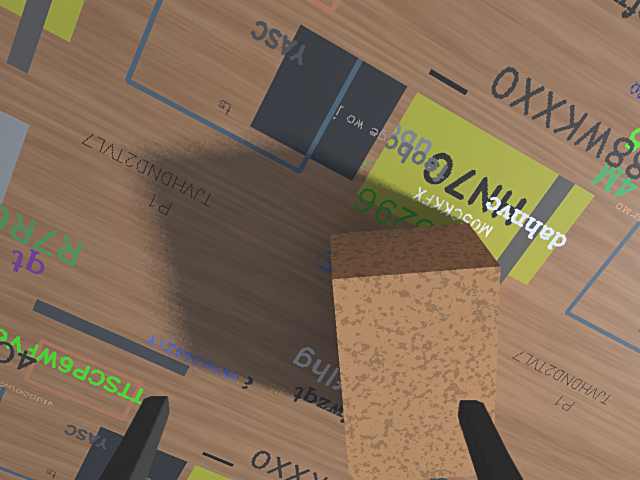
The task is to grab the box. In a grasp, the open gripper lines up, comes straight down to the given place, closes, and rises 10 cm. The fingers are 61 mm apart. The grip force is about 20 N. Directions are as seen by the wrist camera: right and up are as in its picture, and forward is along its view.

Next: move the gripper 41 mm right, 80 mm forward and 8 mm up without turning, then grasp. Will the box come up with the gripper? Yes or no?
No

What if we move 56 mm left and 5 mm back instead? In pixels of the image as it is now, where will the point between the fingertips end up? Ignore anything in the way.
(35, 413)

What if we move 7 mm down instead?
(314, 437)

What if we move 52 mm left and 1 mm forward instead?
(68, 405)

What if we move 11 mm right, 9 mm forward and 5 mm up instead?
(360, 371)
